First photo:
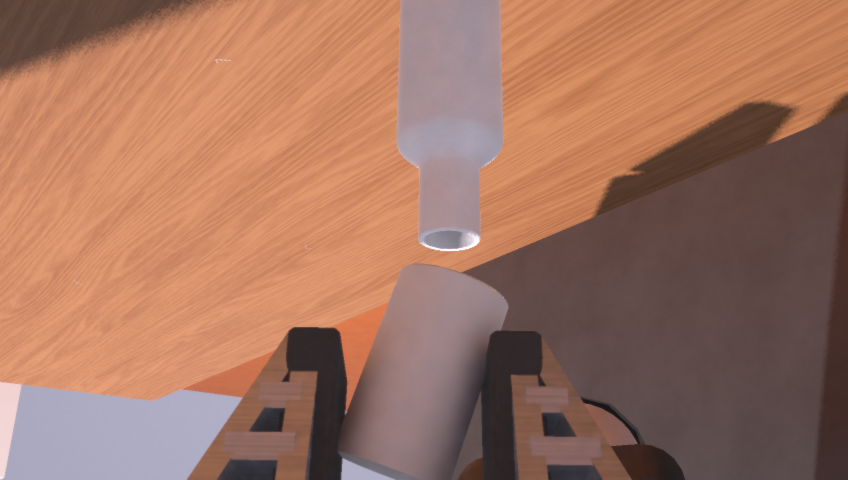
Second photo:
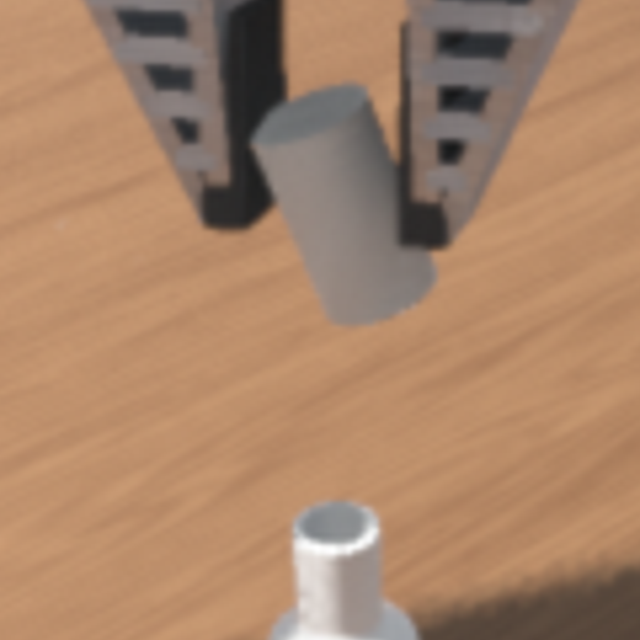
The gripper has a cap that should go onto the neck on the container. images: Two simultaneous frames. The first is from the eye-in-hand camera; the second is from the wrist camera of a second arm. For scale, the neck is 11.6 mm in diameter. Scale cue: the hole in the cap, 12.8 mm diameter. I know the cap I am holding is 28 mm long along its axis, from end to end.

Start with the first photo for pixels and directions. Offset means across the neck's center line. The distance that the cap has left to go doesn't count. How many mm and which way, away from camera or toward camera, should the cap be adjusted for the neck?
28.6 mm away from the camera.

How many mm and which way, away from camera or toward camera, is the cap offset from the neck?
28.6 mm toward the camera.

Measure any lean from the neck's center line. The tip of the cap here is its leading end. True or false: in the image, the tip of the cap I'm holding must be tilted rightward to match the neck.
False

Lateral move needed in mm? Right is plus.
-0.9 mm

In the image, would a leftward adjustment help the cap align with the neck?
Yes
